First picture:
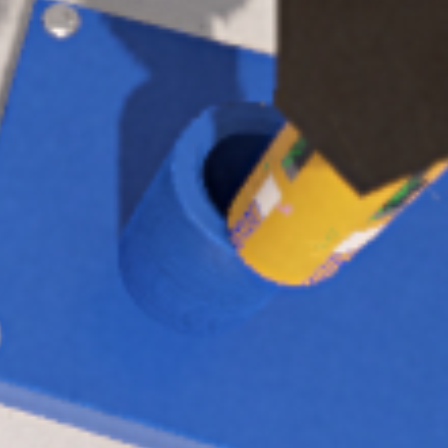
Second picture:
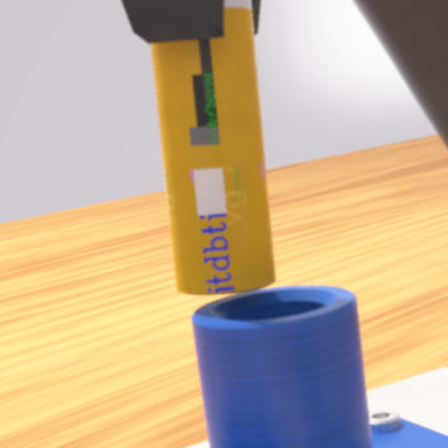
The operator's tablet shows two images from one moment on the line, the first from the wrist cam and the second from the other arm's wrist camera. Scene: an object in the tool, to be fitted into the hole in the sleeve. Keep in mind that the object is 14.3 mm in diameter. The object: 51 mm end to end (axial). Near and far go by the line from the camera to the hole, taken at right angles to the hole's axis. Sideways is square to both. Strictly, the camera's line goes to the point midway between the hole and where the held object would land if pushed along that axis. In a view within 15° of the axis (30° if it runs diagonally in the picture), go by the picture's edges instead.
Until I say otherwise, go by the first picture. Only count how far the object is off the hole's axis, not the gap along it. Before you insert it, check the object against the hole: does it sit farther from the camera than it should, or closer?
Closer
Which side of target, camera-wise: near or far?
Near.
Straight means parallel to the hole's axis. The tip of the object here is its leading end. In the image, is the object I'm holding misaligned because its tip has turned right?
Yes
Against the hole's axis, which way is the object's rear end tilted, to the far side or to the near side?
near side
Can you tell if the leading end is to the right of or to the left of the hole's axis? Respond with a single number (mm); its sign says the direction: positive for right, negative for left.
+6.5
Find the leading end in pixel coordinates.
(286, 231)
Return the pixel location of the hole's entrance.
(262, 176)
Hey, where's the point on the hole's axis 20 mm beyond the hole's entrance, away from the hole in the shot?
(325, 100)
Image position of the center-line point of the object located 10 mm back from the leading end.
(314, 199)
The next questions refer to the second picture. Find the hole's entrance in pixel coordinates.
(274, 303)
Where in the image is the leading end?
(226, 287)
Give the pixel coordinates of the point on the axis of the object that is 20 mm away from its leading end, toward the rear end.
(213, 149)
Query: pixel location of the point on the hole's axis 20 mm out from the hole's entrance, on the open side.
(256, 163)
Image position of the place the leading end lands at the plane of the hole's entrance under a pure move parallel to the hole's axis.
(228, 301)
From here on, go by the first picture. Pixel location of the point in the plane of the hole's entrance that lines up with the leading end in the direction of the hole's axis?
(280, 237)
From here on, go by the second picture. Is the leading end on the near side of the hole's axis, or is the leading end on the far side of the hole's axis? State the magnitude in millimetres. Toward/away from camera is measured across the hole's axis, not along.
5.7 mm to the far side
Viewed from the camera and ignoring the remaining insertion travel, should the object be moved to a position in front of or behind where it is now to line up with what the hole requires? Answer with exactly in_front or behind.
in_front
